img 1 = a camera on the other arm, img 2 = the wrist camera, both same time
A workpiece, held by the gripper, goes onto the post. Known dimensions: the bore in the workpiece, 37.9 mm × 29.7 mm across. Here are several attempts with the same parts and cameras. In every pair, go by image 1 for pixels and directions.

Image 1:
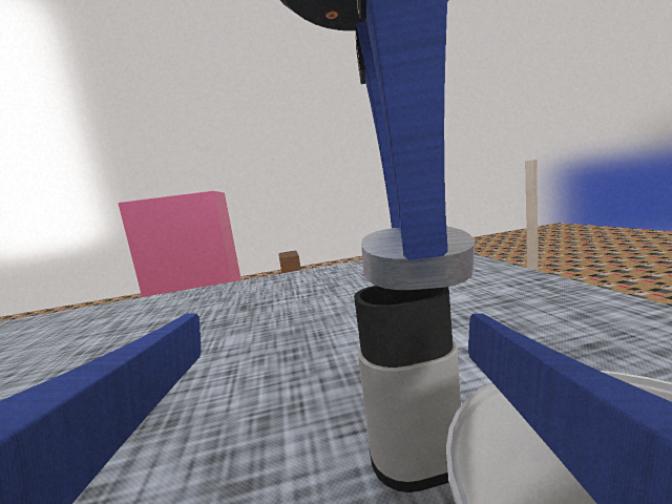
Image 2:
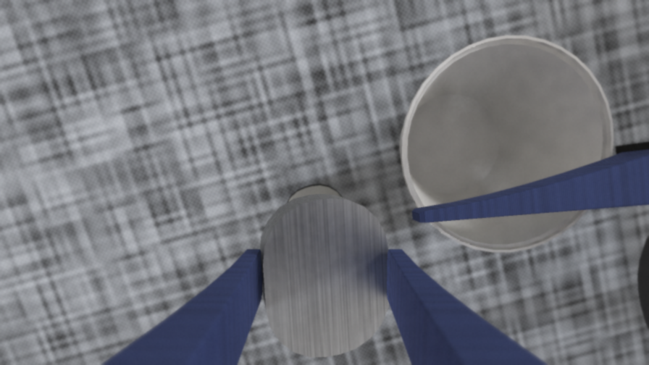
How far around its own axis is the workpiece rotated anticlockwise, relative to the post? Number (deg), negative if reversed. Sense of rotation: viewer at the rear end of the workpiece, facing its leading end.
-12.3

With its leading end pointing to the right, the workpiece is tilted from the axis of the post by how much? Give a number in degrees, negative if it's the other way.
-4.1

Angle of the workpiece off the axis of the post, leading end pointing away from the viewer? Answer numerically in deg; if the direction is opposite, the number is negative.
11.1

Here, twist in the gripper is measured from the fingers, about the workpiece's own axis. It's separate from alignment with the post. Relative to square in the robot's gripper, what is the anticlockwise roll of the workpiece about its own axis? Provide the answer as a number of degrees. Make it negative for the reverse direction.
3.3

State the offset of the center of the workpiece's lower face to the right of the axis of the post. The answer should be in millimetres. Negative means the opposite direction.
6.7

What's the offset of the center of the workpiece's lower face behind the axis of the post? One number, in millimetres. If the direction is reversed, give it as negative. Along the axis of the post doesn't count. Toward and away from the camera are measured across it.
3.0

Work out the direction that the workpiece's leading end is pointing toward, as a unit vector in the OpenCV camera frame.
[0.10, 0.92, 0.38]

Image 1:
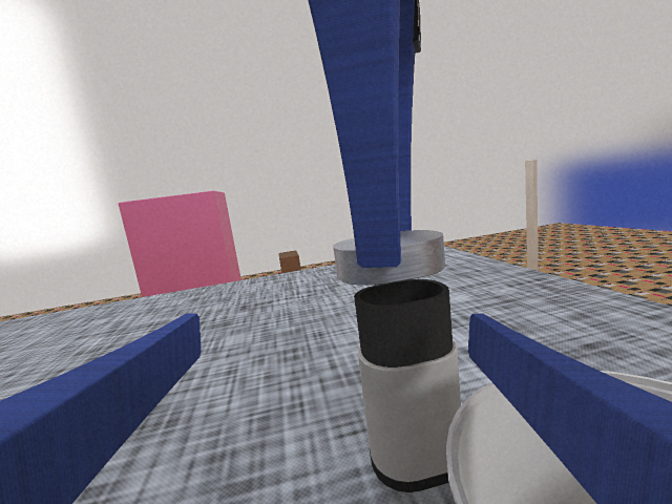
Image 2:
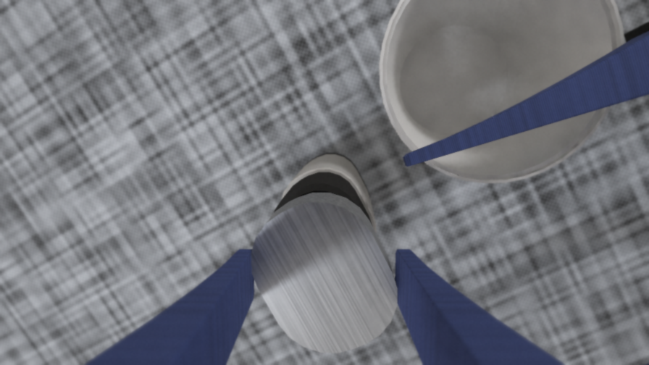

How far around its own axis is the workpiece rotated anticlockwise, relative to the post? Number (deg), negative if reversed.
-0.7

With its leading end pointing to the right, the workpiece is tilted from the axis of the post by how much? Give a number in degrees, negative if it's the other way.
0.0

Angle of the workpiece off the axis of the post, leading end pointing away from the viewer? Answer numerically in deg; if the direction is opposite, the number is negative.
0.0

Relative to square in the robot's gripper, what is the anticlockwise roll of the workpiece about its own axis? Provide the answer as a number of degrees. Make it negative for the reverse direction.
27.7

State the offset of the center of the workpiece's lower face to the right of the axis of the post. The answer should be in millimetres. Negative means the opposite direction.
-3.2

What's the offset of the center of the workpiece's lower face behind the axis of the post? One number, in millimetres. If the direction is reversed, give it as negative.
-0.9

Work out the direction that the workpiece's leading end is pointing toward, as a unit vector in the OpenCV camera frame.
[0.13, 0.97, 0.19]

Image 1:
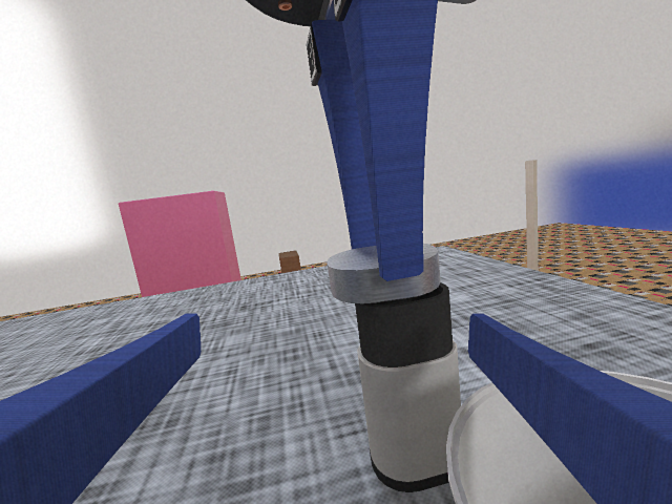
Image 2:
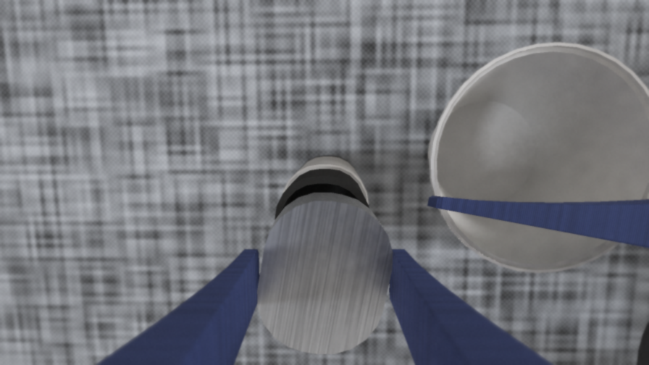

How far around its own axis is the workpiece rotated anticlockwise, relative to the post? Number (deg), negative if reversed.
-10.1

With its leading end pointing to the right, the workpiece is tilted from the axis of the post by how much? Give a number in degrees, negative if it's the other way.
0.3

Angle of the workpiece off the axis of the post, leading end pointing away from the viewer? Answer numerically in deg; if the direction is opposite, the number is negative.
2.8

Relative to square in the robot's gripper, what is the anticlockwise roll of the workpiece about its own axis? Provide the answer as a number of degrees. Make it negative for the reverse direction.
-10.1

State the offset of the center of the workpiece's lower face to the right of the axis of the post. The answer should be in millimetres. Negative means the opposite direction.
-6.0

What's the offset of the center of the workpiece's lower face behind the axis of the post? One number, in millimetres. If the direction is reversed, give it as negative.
-2.5

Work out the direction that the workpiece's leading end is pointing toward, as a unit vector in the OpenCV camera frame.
[0.14, 0.96, 0.23]

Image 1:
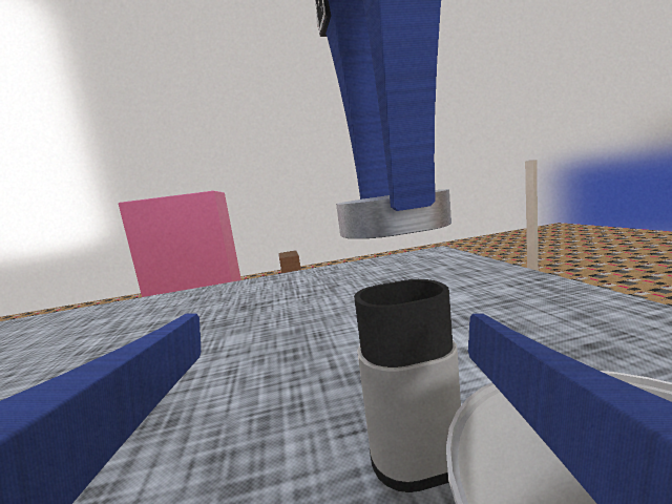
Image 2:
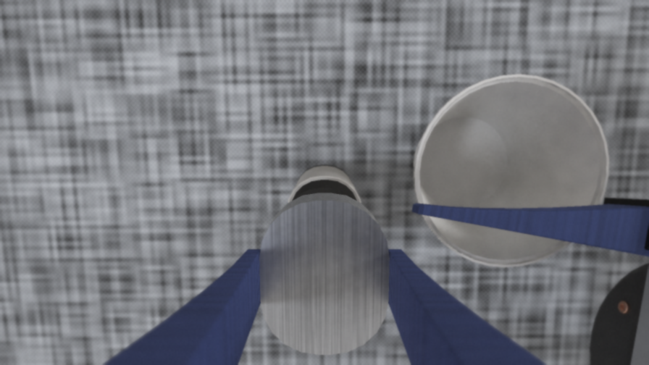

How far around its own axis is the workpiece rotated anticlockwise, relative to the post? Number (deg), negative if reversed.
0.0

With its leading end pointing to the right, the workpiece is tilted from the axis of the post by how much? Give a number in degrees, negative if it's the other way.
0.0

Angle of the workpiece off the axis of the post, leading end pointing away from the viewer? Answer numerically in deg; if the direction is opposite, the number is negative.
0.0

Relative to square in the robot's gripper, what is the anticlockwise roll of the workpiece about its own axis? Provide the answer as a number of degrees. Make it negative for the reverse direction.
0.0

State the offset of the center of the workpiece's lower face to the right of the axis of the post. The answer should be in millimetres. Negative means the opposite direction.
0.0

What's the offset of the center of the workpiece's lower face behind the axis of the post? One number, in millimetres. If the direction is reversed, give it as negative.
0.0

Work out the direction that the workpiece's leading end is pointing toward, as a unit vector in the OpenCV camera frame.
[0.13, 0.97, 0.19]

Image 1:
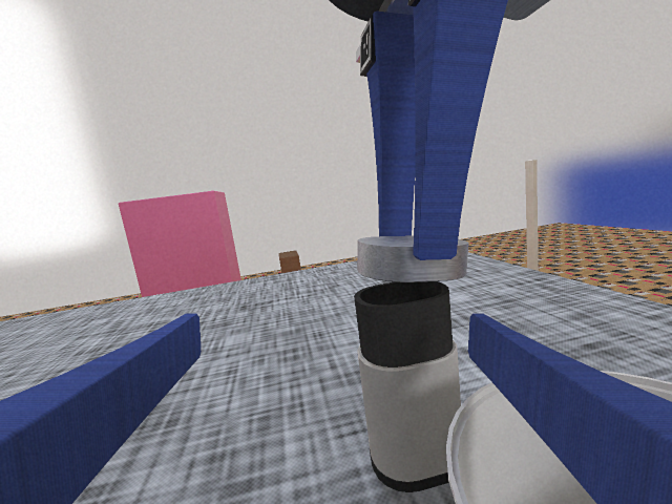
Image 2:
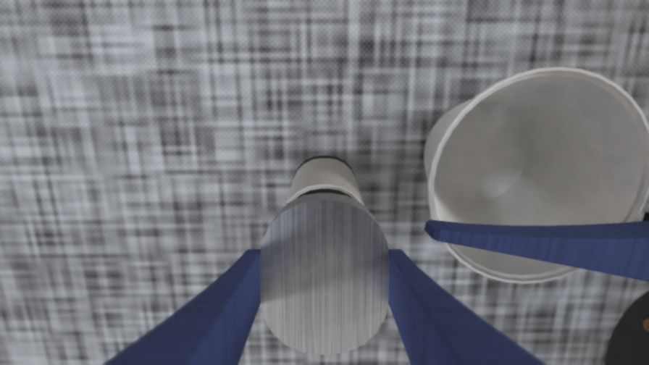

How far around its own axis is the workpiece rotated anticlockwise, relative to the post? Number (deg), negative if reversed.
0.0

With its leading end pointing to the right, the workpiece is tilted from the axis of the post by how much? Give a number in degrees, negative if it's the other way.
-7.2

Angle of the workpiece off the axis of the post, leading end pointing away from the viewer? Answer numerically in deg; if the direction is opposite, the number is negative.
-2.8

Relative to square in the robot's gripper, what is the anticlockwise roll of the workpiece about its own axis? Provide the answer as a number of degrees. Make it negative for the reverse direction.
0.0

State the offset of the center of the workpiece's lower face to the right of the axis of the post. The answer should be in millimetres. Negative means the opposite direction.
4.5

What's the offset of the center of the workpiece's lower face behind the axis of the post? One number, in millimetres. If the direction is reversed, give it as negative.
1.8

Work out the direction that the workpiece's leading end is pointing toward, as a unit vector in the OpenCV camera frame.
[0.00, 0.99, 0.16]
